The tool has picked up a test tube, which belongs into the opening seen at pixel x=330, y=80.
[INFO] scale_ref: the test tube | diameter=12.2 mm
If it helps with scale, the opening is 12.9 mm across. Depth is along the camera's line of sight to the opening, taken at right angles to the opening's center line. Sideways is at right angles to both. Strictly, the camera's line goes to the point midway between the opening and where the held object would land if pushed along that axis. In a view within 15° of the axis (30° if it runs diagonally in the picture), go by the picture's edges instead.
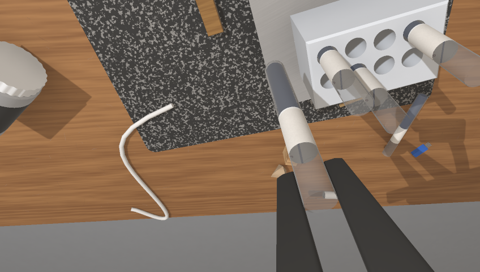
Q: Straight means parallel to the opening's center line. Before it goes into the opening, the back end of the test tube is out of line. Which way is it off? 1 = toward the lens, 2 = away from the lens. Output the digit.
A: 2

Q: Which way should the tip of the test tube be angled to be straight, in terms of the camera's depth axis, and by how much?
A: Away from the camera, 2°

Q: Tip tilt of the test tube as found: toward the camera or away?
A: As found, the tip is tilted 2° toward the camera.

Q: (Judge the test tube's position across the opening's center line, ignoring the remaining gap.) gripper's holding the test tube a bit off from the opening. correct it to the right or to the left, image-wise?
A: to the right

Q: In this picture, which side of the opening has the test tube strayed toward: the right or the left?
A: It has strayed toward the left.

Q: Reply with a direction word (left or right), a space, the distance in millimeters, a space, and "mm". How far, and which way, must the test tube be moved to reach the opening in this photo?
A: right 28 mm

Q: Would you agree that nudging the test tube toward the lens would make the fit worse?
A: Yes

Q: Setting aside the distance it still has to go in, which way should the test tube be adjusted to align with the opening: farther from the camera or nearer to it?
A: Farther

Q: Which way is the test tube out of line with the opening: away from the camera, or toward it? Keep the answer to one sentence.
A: It is out of line toward the camera.
